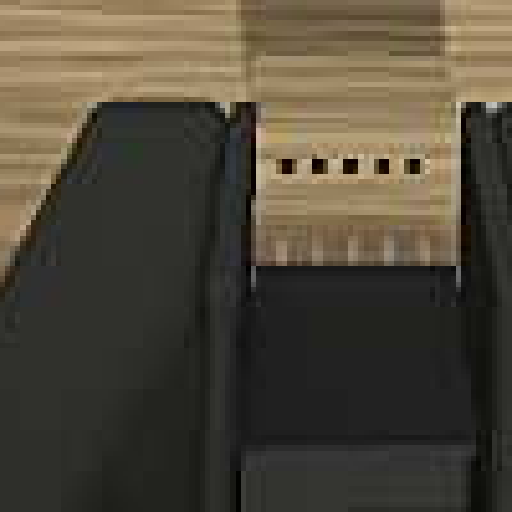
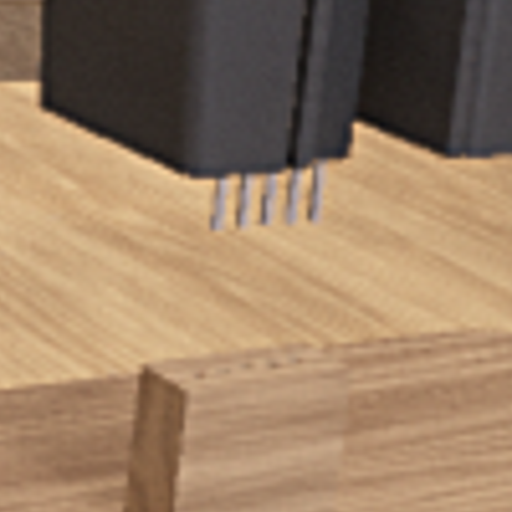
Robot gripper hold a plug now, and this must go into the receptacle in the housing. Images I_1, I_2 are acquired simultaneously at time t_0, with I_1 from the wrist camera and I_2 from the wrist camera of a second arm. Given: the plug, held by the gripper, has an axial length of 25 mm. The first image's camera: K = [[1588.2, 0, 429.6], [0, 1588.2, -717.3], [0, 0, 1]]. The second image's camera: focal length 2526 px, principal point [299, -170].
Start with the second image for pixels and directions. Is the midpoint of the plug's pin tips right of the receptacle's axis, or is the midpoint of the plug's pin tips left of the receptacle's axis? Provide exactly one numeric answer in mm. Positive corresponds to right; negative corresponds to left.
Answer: 0
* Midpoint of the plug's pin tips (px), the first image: [352, 244]
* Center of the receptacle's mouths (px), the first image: [350, 166]
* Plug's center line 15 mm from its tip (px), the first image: [355, 371]
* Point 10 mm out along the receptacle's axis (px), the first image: [352, 231]
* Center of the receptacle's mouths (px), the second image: [247, 365]
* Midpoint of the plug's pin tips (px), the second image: [265, 224]
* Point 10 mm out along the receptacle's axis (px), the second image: [261, 250]
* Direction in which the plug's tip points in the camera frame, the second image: [-0.11, 0.99, 0.11]
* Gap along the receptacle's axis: 12 mm
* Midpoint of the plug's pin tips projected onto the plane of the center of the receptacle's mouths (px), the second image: [248, 366]
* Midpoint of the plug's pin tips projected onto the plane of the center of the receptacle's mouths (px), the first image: [350, 164]
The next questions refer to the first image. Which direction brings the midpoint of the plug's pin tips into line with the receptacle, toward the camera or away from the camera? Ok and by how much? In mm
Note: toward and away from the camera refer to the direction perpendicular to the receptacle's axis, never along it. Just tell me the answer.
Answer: 0 mm
